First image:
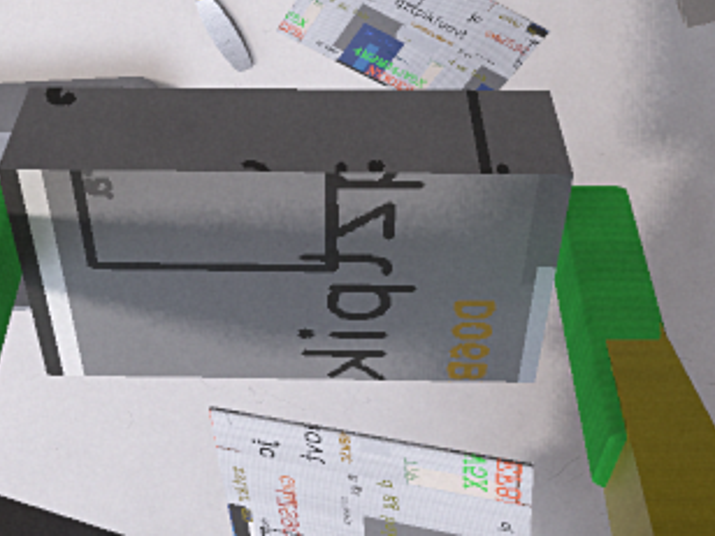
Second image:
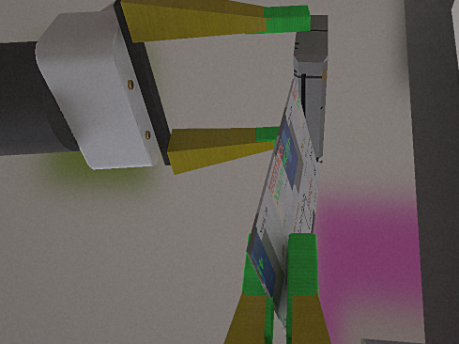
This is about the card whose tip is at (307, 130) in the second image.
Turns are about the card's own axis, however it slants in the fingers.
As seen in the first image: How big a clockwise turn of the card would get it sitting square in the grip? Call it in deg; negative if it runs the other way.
-13
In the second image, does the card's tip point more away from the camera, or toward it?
away
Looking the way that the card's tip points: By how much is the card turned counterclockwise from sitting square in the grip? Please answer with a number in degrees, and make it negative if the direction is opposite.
+13
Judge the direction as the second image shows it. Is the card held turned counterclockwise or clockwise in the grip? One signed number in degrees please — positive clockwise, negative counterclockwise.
-13
